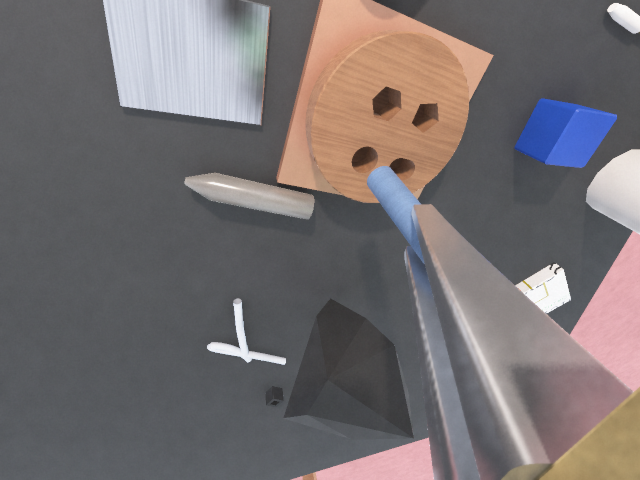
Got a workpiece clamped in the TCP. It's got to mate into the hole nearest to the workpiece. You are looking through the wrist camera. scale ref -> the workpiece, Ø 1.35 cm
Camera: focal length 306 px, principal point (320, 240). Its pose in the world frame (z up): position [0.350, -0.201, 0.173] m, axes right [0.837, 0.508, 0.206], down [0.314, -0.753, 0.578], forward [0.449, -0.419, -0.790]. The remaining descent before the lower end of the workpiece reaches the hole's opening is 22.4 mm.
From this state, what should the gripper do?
Swing the workpiece's back end 9° left and 13° up in the image, pivoting on its tip. Then push it straight in.
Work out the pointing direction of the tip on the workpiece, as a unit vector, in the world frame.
[-0.24, 0.11, -0.96]
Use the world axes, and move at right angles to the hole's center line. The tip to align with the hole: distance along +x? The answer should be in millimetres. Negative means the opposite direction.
0
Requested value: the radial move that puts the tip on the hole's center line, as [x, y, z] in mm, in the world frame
[0.1, 0.2, 0.0]
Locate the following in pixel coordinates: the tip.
(379, 178)
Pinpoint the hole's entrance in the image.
(364, 160)
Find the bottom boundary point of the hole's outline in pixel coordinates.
(363, 173)
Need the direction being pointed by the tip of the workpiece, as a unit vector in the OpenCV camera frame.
[-0.34, -0.71, 0.61]
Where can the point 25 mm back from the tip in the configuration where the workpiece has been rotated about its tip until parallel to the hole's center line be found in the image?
(401, 203)
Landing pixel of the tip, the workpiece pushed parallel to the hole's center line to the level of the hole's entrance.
(364, 160)
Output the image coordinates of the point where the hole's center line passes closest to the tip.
(380, 177)
